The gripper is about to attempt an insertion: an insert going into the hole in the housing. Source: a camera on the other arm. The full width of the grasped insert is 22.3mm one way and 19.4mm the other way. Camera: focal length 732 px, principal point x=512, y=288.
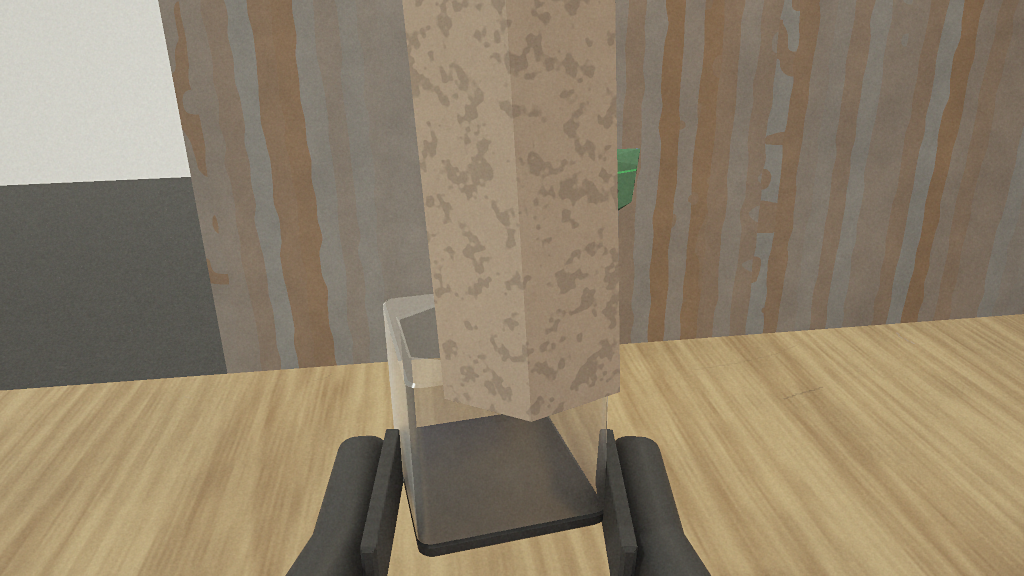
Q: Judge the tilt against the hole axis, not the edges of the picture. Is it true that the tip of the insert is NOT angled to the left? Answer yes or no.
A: yes
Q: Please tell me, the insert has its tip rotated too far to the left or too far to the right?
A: Too far to the right.
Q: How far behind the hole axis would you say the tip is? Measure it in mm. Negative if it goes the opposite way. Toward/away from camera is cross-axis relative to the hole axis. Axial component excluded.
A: -16.3
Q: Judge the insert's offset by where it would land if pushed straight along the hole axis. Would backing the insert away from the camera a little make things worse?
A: No
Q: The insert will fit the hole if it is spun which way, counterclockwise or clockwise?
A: counterclockwise
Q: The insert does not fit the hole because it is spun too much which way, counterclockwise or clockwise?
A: clockwise
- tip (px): x=532, y=372
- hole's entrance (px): x=485, y=325
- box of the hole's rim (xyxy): [400, 293, 574, 364]
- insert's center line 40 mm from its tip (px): x=510, y=7
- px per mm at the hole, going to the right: 7.2
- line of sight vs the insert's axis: 63°
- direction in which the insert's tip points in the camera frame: [0.06, 0.94, 0.34]
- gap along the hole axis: 0.9 mm
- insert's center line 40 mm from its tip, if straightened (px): x=527, y=7
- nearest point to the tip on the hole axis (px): x=485, y=319
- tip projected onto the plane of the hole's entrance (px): x=532, y=379
